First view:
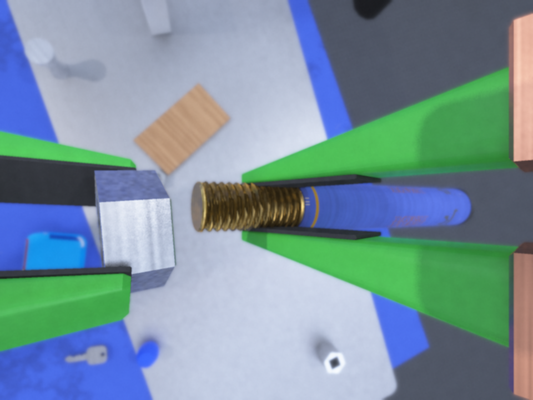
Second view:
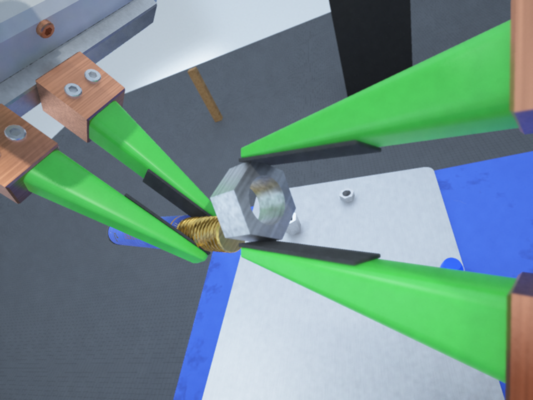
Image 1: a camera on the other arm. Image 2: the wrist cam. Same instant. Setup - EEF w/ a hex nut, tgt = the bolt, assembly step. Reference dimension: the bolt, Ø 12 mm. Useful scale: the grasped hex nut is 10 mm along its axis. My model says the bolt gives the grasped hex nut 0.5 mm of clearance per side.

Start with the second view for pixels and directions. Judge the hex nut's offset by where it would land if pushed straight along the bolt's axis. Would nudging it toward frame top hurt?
Yes
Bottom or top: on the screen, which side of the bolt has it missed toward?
top
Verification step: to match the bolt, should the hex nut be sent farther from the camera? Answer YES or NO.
YES
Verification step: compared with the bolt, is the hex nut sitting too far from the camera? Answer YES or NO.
NO
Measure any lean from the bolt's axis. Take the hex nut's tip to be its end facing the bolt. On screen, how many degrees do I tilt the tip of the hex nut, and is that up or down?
6°, up
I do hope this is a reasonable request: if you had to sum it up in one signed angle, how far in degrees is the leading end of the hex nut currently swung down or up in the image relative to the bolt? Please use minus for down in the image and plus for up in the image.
-6°
